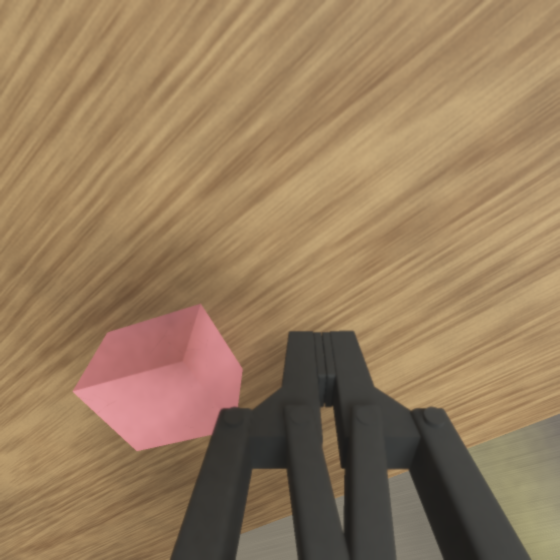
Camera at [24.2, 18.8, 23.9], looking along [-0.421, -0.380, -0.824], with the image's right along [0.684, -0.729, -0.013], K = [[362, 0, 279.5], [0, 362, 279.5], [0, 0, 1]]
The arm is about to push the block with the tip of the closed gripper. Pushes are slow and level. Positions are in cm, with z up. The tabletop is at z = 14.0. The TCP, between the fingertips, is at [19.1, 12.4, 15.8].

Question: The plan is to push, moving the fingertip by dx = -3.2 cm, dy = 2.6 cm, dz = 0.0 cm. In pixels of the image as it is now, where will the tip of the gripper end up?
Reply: [190, 358]

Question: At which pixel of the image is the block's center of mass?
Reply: [168, 378]

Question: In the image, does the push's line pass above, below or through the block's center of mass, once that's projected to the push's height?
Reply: Above it

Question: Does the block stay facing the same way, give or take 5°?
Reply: No.
